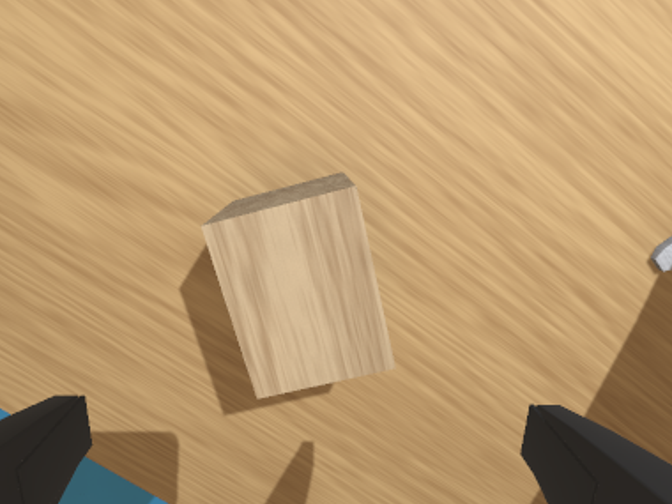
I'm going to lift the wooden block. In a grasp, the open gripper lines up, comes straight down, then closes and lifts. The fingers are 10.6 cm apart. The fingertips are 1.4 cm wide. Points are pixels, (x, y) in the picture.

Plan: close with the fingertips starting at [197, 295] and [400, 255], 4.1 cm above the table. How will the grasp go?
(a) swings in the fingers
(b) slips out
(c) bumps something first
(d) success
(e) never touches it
d
